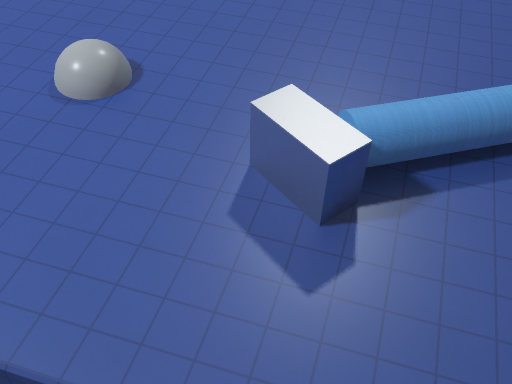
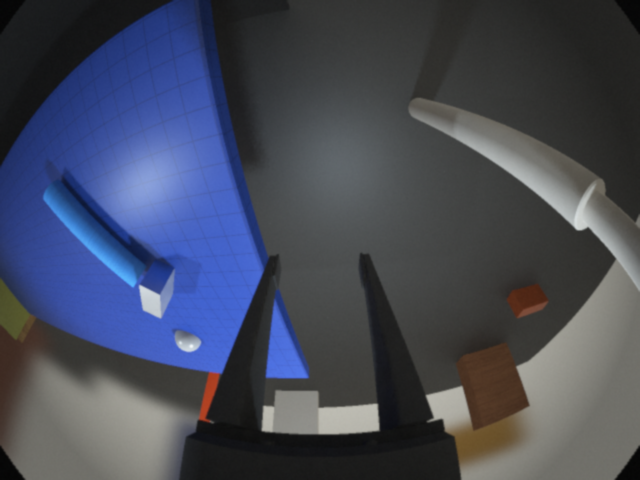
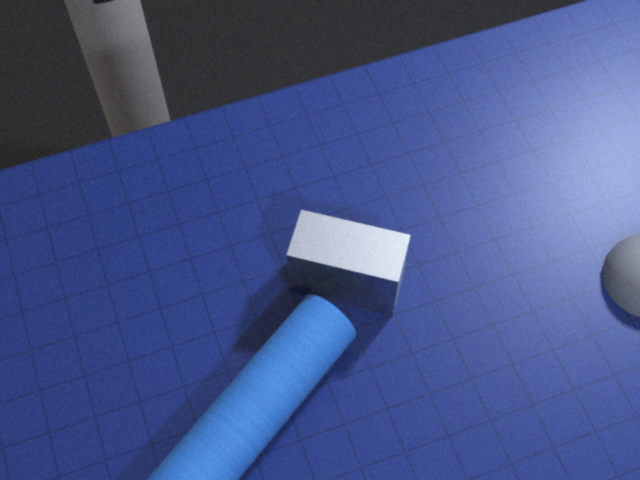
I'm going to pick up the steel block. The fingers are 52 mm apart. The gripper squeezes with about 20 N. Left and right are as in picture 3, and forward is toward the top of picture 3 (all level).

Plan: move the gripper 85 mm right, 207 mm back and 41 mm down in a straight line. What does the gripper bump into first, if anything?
Nothing
